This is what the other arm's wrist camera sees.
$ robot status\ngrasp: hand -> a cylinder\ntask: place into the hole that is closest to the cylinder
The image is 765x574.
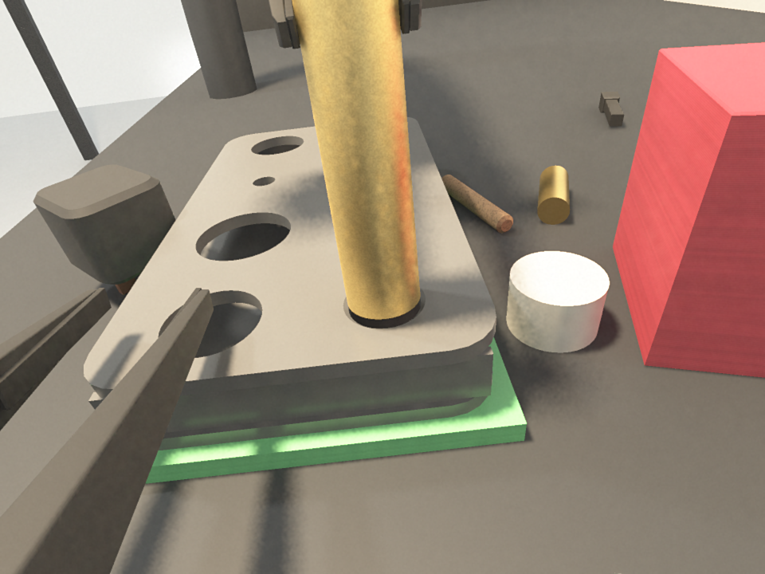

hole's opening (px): (384, 300)
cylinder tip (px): (383, 296)
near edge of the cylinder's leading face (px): (386, 318)
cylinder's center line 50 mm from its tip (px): (360, 117)
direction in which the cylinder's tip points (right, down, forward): [0.11, 0.83, 0.54]
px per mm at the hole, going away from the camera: 2.1
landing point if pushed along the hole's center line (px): (384, 305)
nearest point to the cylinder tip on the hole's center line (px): (383, 292)
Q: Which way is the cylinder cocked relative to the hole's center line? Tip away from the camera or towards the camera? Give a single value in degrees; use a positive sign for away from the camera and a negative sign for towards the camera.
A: -4
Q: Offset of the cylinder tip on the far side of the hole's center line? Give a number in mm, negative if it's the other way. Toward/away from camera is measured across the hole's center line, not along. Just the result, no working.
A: -2.1
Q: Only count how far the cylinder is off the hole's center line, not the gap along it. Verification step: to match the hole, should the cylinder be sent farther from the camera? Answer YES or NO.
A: YES
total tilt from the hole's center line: 4°
